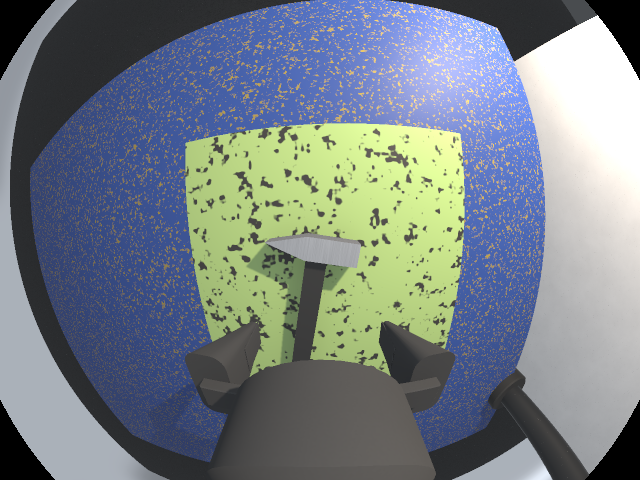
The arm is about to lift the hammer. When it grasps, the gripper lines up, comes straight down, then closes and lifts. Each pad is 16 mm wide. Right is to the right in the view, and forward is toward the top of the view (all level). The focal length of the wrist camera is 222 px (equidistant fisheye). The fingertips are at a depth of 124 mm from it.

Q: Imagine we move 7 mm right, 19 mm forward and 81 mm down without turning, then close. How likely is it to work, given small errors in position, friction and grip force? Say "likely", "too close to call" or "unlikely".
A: likely

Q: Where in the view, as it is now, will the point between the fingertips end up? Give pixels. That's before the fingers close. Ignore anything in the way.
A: [326, 265]

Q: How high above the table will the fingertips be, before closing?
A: 11 mm
